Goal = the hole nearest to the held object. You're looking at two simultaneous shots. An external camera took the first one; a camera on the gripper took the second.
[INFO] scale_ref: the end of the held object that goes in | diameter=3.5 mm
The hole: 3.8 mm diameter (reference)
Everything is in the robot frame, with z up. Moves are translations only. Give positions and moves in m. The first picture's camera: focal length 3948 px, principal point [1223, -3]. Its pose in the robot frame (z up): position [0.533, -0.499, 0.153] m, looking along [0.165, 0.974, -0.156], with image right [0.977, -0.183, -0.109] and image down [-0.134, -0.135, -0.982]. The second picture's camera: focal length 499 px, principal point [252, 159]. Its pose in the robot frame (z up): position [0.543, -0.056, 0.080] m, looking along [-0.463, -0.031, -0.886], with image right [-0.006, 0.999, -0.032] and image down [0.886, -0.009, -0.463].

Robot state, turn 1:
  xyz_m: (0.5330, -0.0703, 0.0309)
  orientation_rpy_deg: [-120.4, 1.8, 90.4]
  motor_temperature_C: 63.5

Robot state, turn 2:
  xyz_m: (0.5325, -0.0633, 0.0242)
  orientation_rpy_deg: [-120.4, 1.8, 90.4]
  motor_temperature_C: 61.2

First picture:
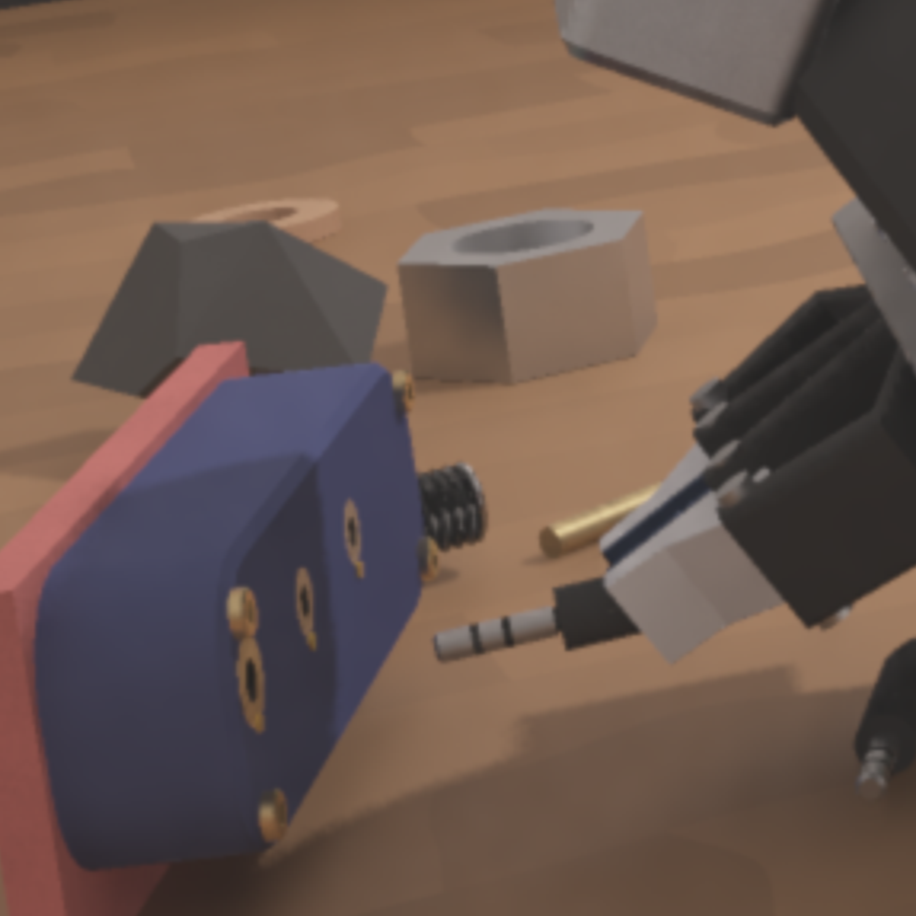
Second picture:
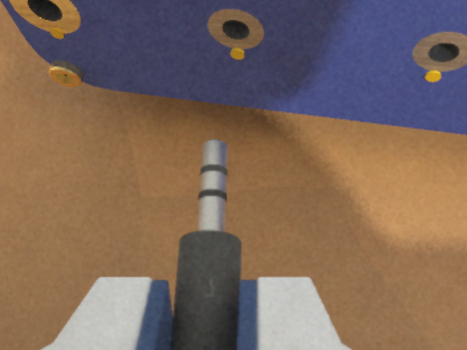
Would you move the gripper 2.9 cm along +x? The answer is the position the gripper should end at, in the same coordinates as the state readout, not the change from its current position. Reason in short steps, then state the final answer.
Now at (0.5325, -0.0633, 0.0242)
Move by (0.0290, 0.0000, 0.0000)
x: 0.5325 + 0.0290 = 0.5615
y: -0.0633 + 0.0000 = -0.0633
z: 0.0242 + 0.0000 = 0.0242
So: (0.5615, -0.0633, 0.0242)
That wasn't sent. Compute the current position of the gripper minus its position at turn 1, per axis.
(-0.0005, 0.0070, -0.0067)
